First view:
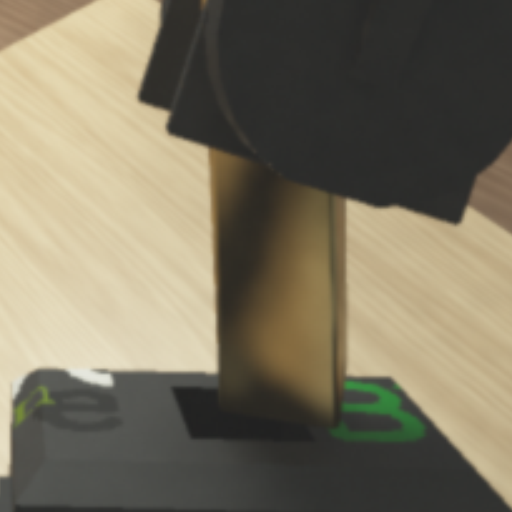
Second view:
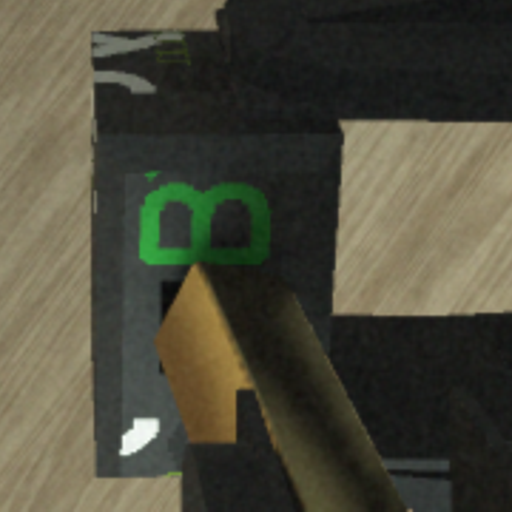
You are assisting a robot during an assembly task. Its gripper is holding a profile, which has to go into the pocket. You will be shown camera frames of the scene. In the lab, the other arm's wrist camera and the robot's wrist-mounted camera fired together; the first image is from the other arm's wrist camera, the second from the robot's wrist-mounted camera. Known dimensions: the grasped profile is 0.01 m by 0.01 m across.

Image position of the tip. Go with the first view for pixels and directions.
(284, 384)

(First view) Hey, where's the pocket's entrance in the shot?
(239, 412)

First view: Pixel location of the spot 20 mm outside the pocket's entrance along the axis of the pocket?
(247, 187)

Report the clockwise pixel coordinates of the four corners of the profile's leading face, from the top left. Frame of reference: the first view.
(237, 344), (348, 359), (339, 430), (217, 410)

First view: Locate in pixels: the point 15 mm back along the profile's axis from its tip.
(280, 229)

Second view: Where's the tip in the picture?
(220, 311)

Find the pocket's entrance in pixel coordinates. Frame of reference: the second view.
(215, 327)

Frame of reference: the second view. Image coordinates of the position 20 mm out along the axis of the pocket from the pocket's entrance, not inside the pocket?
(247, 500)

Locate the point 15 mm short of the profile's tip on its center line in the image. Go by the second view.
(281, 449)

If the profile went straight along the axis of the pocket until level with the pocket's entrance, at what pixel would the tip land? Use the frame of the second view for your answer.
(216, 292)

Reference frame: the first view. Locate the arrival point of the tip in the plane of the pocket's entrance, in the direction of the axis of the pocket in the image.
(283, 413)

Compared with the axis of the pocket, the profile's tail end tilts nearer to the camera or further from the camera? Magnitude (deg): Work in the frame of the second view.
Further, 8.9°

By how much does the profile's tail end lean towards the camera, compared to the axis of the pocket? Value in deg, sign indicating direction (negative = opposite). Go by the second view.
-8.9

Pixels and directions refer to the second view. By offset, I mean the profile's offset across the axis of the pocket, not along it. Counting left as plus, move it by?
1 mm

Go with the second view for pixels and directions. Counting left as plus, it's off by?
-1 mm

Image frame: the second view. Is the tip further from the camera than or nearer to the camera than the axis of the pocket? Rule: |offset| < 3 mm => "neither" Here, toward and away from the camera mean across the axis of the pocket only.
Nearer

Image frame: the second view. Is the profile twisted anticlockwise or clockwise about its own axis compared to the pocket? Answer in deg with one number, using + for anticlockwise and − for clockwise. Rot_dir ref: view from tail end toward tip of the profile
-22.1

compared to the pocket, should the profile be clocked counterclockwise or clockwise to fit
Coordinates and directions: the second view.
counterclockwise

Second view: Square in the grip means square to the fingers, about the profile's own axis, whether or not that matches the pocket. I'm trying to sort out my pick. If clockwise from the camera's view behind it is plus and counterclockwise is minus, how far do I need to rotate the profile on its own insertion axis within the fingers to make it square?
-22.8°

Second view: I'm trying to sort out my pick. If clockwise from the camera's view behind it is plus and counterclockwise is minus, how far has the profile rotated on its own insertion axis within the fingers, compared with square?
22.8°

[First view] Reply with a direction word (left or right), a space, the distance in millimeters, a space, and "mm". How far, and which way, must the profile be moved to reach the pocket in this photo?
left 4 mm

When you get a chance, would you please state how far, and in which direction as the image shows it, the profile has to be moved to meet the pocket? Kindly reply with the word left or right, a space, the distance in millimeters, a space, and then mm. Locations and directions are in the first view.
left 4 mm
